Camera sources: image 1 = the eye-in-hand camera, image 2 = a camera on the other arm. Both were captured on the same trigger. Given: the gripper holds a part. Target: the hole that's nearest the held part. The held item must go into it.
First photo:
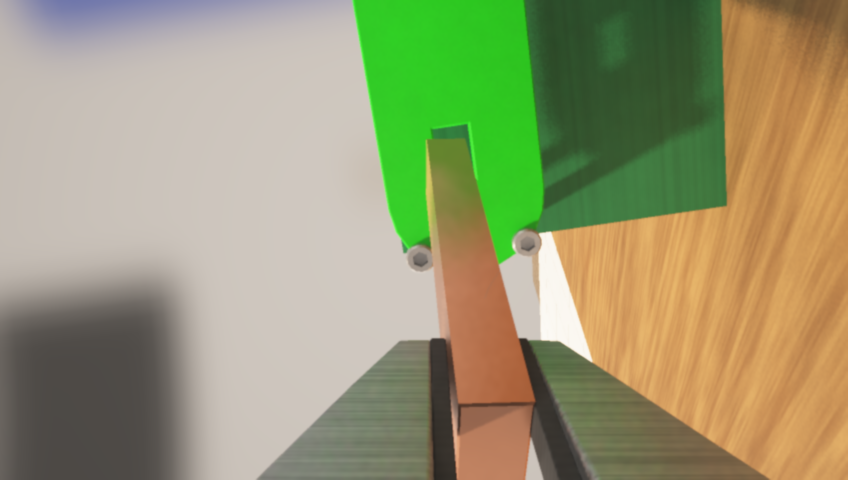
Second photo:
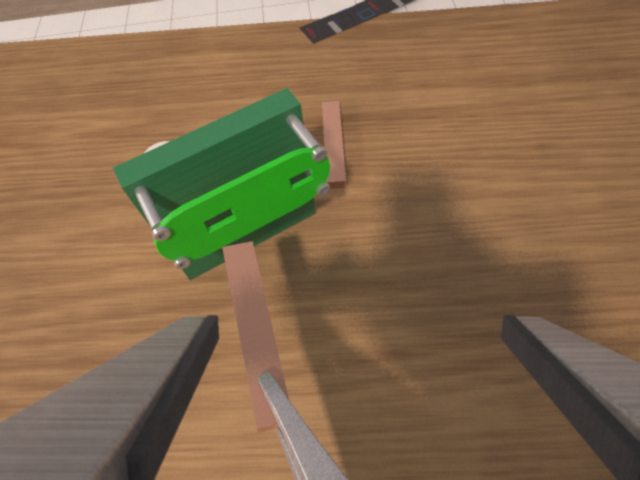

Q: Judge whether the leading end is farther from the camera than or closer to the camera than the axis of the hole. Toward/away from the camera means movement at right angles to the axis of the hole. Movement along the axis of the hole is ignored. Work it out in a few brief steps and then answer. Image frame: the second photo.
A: Leading end at (238, 248), hole at (220, 220)
Gap along the axis ≈ 17.8 mm
Pushed straight in, it lands at (219, 216)
Its miss has a component of 3.7 px closer to the camera
Scale that way ≈ 1.45 px/mm
Offset = 3.7 / 1.45 = 2.6 mm
So: Closer
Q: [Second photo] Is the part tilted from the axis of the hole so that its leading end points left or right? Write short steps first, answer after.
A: Leading end at (238, 248)
50 mm back along its center line: (264, 372)
If it were straight, that would be at (300, 356)
The difference has a component of 39.2 px left
At about 3.01 px/mm, that's 39.2 / 3.01 = 13.0 mm
Its rear end leans asin(13.0 / 50) = 15° that way, so its leading end points right
So: Right
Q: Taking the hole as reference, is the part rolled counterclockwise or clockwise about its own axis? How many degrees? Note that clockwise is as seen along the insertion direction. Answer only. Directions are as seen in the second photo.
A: Clockwise, 9 degrees
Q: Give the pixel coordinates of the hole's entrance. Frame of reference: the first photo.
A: (454, 154)
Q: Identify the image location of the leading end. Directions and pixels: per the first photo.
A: (445, 166)
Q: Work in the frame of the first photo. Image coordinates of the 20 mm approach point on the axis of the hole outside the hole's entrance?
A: (459, 168)
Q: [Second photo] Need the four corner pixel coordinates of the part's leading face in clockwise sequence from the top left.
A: (222, 246), (252, 241), (253, 250), (224, 256)
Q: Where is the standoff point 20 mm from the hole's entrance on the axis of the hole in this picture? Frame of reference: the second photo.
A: (240, 256)
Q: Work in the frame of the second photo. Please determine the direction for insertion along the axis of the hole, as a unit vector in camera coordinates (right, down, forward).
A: [-0.51, -0.72, 0.47]
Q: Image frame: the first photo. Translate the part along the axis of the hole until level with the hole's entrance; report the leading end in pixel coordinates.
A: (442, 154)
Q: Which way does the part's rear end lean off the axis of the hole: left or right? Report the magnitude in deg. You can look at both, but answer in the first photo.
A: Right, 2 degrees
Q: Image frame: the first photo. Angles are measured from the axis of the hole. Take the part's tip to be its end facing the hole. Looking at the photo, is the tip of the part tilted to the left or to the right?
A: To the left.
